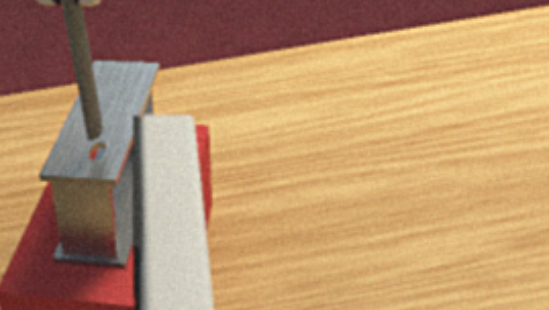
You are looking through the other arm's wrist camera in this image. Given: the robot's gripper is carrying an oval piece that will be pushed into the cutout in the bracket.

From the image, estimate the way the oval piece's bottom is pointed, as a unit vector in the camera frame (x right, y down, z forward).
[0.13, 0.83, 0.54]

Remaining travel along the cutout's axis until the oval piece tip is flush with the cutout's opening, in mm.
9 mm

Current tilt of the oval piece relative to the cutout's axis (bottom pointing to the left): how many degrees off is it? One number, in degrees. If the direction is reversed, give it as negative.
-3

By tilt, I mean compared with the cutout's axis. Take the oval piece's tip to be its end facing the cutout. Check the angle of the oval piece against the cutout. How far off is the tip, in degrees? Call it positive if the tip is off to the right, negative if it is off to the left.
+3°

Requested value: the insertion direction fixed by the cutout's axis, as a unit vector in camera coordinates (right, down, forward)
[0.09, 0.84, 0.54]

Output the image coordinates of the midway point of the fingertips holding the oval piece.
[66, 3]

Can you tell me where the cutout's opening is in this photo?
[97, 150]

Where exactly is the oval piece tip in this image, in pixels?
[95, 131]

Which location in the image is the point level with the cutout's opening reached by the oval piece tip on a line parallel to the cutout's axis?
[97, 150]

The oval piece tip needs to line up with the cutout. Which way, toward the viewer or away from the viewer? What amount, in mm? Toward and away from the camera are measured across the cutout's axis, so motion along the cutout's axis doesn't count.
0 mm

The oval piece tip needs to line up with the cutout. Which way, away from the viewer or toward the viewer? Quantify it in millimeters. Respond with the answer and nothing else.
0 mm
